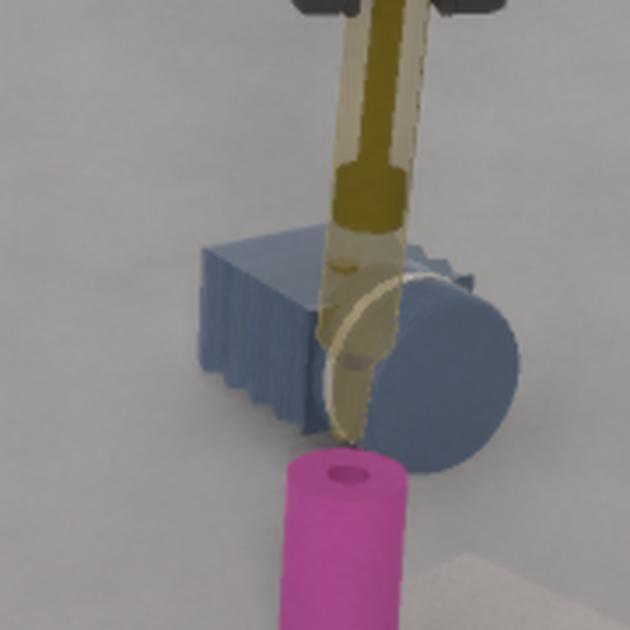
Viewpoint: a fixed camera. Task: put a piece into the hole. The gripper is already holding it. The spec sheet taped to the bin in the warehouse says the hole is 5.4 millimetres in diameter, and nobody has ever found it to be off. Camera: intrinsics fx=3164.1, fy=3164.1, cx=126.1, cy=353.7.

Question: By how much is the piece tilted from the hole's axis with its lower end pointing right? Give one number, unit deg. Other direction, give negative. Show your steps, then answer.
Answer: Lower end at [346, 434]
50 mm back along its center line: [385, 38]
If it were straight, that would be at [370, 39]
The difference has a component of 15.1 px right
At about 8.74 px/mm, that's 15.1 / 8.74 = 1.7 mm
Its back end leans asin(1.7 / 50) = 2° that way, so its lower end points left
Final answer: -2
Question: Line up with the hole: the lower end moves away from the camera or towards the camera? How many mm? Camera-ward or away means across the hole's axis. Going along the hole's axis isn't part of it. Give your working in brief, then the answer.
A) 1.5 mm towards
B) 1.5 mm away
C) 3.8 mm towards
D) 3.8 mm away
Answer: Lower end at [346, 434], hole at [347, 474]
Gap along the axis ≈ 4.6 mm
Pushed straight in, it lands at [344, 468]
Its miss has a component of 5.5 px away from the camera
Scale that way ≈ 3.55 px/mm
Offset = 5.5 / 3.55 = 1.5 mm
Final answer: A
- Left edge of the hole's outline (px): [325, 473]
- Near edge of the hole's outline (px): [346, 484]
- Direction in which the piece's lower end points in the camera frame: [-0.06, 0.92, 0.39]
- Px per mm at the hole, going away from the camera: 3.6
